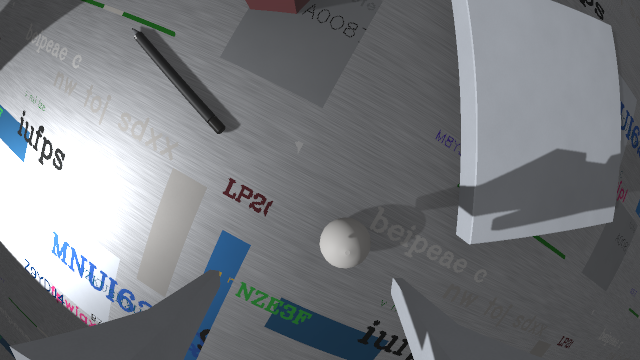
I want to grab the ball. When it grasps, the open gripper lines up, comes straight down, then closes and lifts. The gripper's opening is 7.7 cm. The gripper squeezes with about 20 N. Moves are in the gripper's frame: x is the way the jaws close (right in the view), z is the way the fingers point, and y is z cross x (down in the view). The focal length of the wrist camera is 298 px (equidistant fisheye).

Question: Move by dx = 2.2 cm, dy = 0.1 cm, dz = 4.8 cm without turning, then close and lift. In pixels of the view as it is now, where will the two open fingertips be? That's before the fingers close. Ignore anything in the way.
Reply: (281, 244) and (409, 247)

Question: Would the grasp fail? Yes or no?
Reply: No

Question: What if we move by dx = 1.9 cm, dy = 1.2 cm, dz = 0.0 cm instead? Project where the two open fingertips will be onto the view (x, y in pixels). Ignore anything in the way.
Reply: (262, 305) and (427, 306)

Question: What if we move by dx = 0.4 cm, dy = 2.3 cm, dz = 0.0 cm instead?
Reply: (231, 319) and (392, 325)

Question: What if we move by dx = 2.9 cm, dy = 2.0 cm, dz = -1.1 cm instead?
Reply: (282, 333) and (450, 329)
